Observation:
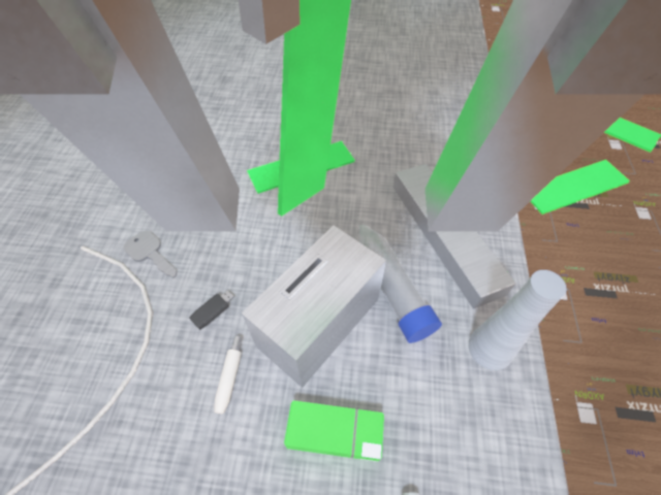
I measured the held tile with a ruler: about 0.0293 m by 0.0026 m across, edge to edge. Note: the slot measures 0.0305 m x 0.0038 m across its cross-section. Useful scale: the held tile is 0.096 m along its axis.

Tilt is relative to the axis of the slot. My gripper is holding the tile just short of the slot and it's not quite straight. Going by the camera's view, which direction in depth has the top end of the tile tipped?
Away from the camera
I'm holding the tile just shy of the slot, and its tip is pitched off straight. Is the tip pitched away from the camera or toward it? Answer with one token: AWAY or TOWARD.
TOWARD
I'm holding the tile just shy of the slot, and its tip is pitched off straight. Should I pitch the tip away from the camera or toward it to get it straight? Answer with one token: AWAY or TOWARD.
AWAY
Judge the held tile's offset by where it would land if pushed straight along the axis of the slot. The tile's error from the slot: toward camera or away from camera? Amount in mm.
Toward camera, 2 mm.
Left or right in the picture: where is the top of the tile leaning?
Right
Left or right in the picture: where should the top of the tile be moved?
Left
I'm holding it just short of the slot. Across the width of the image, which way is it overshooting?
To the right.
